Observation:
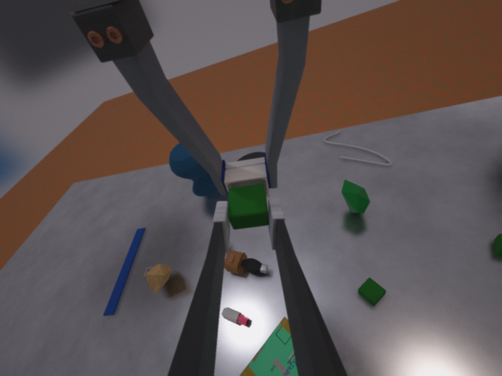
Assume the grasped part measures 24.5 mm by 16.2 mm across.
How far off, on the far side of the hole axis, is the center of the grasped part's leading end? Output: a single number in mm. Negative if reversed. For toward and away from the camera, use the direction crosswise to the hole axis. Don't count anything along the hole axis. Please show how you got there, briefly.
Leading end at (247, 192), hole at (248, 190)
Gap along the axis ≈ 7.3 mm
Pushed straight in, it lands at (247, 185)
Its miss has a component of 5.2 px to the near side
Scale that way ≈ 0.93 px/mm
Offset = 5.2 / 0.93 = 5.6 mm
Answer: -5.6

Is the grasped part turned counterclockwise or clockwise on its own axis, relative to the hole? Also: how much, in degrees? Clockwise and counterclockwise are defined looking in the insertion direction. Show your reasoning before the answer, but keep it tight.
Across its leading end, its midline runs from (232, 194) to (263, 190)
Matched to the hole, that would run from (232, 194) to (263, 190)
So it's rolled about 0°
Answer: 0°

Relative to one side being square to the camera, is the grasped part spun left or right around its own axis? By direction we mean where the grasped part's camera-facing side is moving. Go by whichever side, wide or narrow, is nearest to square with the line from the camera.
left

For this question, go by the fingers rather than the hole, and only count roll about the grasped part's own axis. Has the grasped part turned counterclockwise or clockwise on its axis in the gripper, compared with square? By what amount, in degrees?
counterclockwise, 9°
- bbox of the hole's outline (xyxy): [226, 178, 268, 201]
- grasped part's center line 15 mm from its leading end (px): (248, 209)
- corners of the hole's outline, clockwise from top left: (226, 183), (265, 178), (268, 196), (232, 201)
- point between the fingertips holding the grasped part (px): (248, 215)
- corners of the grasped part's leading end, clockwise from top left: (229, 188), (262, 183), (264, 196), (234, 200)
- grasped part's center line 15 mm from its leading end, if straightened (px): (248, 209)
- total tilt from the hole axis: 2°
